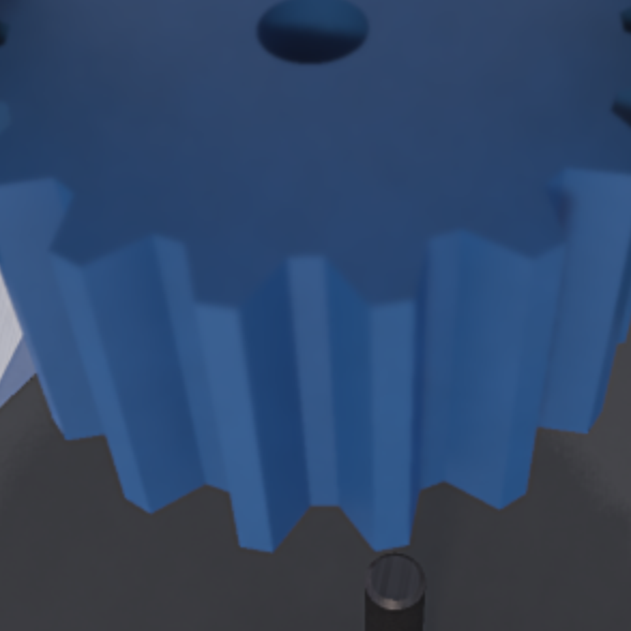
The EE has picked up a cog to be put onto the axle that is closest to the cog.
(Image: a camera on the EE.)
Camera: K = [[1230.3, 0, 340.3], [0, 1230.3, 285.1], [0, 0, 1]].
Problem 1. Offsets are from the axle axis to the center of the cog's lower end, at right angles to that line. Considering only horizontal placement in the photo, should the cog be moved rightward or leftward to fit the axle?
It should be moved rightward.

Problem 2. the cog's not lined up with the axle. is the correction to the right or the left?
to the right
